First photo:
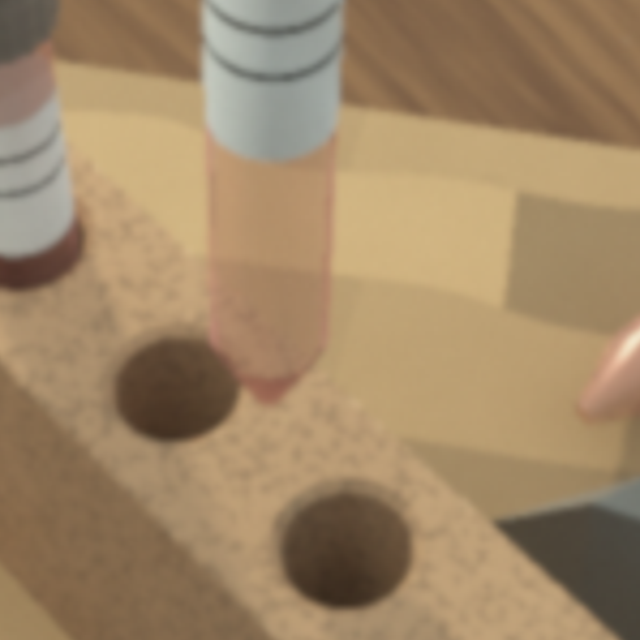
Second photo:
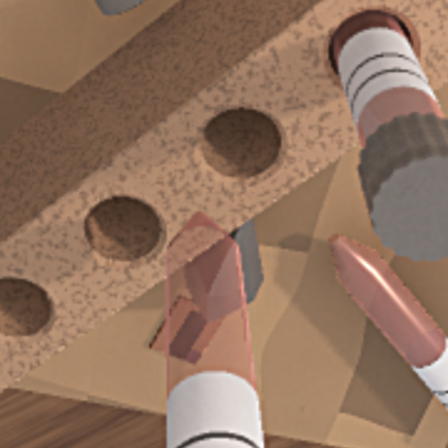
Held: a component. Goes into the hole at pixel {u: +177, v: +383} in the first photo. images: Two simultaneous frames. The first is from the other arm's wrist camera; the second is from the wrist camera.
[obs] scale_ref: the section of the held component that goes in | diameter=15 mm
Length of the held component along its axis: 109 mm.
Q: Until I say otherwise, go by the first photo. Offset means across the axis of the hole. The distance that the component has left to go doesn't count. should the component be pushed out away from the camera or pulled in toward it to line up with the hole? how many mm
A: pushed out away from the camera, 9 mm

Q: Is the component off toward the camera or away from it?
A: toward

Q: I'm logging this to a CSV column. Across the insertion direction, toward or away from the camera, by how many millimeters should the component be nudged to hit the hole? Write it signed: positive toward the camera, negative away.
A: -9

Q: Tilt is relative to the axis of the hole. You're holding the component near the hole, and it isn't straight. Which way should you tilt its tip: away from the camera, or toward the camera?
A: away

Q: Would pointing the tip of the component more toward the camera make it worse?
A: Yes

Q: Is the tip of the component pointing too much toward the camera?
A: Yes

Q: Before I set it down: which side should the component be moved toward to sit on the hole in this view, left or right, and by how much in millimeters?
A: Left, 12 millimeters

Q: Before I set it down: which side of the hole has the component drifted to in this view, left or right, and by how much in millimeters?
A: Right, 12 millimeters

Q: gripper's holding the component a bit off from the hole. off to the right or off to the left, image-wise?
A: to the right

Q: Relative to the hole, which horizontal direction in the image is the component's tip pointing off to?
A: Left

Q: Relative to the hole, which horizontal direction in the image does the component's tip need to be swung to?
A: Right

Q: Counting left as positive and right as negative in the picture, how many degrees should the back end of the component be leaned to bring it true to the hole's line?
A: 2°
